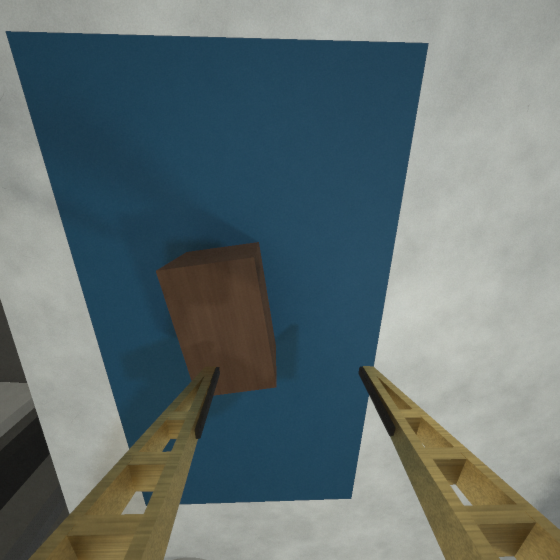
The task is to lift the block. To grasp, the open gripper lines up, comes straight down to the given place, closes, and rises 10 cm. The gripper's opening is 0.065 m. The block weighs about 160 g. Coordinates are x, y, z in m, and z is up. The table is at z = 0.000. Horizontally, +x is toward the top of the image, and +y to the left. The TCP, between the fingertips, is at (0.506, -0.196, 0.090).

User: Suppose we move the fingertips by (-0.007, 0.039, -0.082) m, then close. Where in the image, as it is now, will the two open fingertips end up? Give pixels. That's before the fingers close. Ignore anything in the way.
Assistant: (193, 307) and (274, 307)

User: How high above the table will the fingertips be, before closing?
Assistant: 0.008 m

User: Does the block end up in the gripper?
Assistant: Yes

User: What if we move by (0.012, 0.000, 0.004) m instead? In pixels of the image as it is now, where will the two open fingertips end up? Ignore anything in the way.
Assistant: (215, 353) and (364, 352)

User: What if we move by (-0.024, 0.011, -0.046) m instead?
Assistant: (220, 352) and (315, 352)

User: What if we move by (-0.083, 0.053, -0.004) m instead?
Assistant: (142, 481) and (253, 479)

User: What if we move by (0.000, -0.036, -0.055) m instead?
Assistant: (289, 313) and (382, 314)

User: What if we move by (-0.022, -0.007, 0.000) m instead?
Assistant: (238, 405) and (368, 404)

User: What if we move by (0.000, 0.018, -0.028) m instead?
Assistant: (198, 337) and (311, 337)

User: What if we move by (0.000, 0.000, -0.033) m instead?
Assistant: (231, 331) and (339, 332)

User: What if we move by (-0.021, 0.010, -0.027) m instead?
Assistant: (216, 367) and (323, 367)
